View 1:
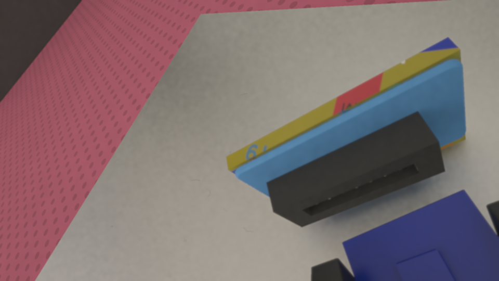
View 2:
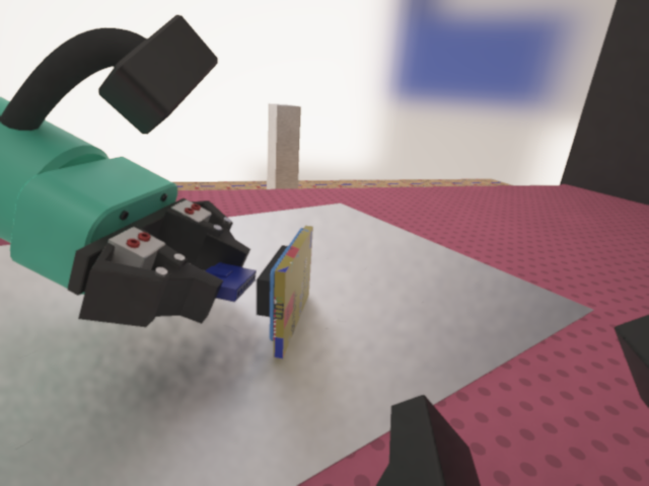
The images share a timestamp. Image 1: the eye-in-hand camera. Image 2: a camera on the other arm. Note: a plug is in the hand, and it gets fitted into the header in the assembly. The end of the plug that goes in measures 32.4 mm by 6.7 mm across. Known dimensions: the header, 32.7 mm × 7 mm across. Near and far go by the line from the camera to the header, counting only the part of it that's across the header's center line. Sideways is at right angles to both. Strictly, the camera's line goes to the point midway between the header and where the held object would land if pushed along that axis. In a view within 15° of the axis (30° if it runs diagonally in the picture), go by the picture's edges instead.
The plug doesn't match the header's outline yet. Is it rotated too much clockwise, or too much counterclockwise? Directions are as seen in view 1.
It's rotated too much counterclockwise.
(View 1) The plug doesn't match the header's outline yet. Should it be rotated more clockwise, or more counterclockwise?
It should be rotated more clockwise.
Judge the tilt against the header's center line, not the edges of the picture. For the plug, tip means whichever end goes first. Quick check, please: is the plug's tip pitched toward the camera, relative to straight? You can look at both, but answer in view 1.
No
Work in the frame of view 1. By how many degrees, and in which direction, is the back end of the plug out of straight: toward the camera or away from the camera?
4°, toward the camera
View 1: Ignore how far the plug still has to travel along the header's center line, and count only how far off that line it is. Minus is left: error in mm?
7 mm
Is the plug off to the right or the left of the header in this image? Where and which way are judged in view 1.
The right
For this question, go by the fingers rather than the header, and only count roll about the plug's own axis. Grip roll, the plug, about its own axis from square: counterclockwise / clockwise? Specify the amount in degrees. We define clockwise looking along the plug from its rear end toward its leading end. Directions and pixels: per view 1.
counterclockwise, 8 degrees
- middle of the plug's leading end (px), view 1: x=401, y=221
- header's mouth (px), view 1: x=358, y=192
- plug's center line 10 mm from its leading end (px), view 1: x=421, y=259
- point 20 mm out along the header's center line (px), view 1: x=390, y=265
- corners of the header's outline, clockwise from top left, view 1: x=301, y=210, x=415, y=163, x=419, y=172, x=311, y=215
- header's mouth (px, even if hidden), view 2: x=270, y=277
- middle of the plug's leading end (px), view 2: x=246, y=285
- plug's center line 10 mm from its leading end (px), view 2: x=228, y=281
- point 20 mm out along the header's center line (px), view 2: x=234, y=272
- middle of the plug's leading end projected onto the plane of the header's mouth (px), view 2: x=266, y=287
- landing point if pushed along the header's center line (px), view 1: x=384, y=185
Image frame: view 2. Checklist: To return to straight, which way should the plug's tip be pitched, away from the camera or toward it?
The tip should be pitched 3° toward the camera.
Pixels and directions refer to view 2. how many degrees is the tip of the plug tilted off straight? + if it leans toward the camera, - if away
-3°
